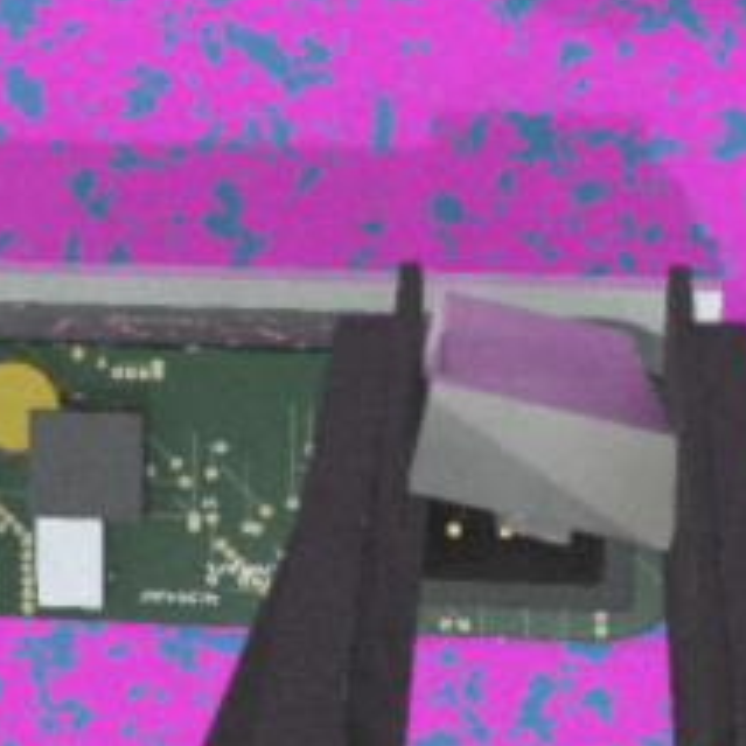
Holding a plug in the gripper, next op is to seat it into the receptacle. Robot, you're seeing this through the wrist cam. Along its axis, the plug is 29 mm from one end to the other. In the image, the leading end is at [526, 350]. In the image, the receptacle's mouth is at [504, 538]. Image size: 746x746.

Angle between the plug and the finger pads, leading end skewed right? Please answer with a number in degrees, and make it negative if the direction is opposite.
-4
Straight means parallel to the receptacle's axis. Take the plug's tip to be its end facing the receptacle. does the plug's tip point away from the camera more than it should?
yes
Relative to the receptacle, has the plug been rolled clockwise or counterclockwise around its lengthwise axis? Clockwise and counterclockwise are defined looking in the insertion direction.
Clockwise
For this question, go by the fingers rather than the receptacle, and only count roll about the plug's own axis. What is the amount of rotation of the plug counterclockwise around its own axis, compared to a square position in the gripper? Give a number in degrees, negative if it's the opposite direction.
-13
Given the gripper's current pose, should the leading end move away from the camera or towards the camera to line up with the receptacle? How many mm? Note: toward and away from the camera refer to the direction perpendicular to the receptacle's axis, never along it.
Away, 16.2 mm
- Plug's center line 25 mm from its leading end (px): [547, 448]
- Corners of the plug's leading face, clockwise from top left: [440, 287], [632, 332], [611, 413], [420, 369]
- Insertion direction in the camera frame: [0.08, -0.08, 0.99]
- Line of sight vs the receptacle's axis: 21 deg
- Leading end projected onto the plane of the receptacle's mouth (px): [528, 343]
